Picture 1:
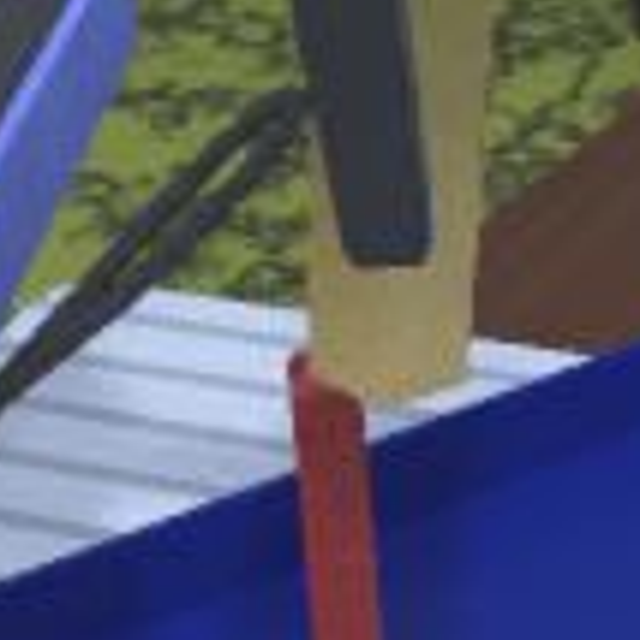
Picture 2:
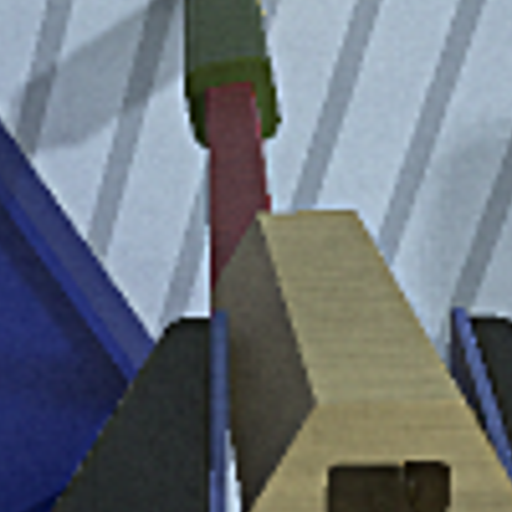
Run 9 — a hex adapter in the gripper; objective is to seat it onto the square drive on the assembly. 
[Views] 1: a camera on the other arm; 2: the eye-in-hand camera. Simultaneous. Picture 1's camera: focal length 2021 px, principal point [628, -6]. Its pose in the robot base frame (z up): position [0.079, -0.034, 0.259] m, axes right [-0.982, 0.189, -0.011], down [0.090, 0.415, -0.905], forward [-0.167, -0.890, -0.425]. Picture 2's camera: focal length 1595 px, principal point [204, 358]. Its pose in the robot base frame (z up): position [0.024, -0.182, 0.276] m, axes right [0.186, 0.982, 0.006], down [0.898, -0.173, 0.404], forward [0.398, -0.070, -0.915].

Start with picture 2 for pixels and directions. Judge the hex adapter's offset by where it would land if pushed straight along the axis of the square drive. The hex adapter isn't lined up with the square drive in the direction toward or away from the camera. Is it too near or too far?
Too near

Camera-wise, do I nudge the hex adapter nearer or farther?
farther

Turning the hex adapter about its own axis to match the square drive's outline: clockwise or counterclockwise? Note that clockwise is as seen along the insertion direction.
Counterclockwise

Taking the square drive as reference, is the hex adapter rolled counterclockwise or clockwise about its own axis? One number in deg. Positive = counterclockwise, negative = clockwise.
-10

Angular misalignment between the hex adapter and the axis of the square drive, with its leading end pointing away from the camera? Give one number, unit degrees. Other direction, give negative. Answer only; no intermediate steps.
5

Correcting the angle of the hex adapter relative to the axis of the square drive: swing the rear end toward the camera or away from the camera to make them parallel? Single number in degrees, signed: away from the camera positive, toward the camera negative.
5

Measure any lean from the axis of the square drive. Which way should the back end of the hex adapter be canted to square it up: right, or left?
It should be canted left.
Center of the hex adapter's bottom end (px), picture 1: [391, 354]
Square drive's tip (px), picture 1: [322, 360]
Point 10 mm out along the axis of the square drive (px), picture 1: [314, 267]
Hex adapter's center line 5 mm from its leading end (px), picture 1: [393, 308]
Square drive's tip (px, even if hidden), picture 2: [253, 351]
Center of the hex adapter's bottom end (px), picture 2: [305, 292]
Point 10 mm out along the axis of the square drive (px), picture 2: [257, 401]
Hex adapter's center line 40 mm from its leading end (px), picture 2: [373, 480]
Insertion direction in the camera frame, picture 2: [-0.01, -0.40, 0.91]
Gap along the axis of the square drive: 3.5 mm
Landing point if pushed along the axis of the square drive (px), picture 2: [303, 277]
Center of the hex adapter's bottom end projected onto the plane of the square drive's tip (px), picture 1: [393, 386]

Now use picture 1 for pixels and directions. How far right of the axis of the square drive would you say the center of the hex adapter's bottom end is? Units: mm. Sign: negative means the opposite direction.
6.1

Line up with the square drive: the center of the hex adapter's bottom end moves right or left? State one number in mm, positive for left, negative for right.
6.1
